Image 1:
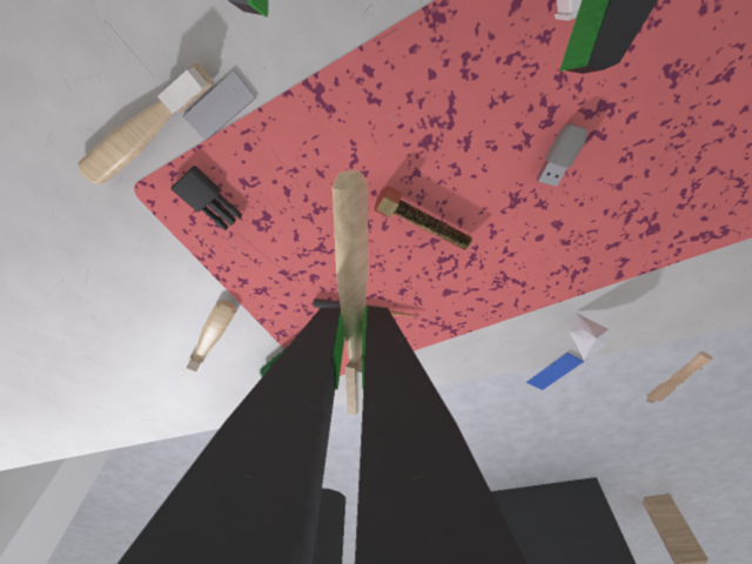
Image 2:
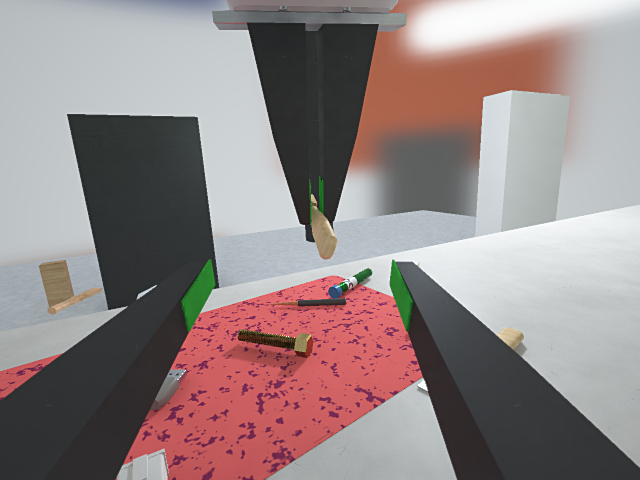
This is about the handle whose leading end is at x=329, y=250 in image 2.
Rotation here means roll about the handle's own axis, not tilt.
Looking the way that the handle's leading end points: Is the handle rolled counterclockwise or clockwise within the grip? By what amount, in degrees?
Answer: Counterclockwise, 19 deg

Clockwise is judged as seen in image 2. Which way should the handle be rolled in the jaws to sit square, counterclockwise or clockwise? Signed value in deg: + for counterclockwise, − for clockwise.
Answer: 19

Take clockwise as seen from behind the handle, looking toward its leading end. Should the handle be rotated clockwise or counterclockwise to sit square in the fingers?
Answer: Clockwise

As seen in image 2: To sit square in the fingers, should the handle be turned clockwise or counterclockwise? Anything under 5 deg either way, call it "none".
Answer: Counterclockwise
